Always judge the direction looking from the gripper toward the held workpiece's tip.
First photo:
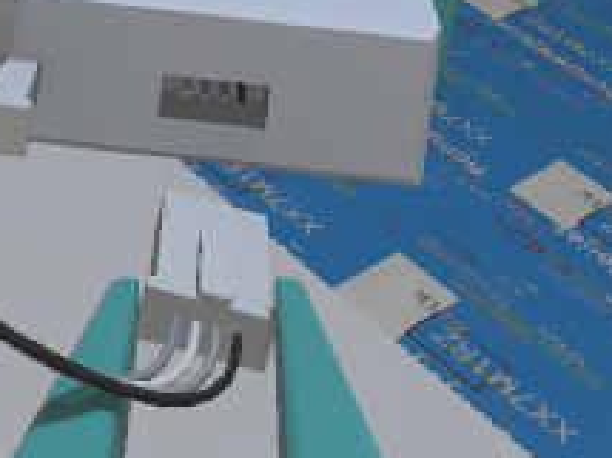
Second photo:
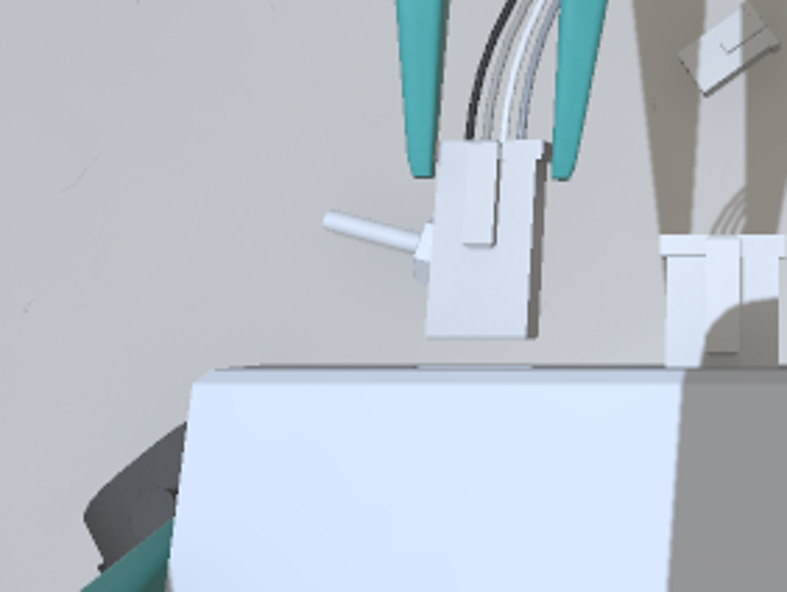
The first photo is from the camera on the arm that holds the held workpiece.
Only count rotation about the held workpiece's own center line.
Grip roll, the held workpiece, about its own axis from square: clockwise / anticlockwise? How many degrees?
clockwise, 15.3 degrees

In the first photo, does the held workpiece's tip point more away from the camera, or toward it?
away

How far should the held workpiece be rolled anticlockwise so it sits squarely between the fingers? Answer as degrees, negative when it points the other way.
15.3
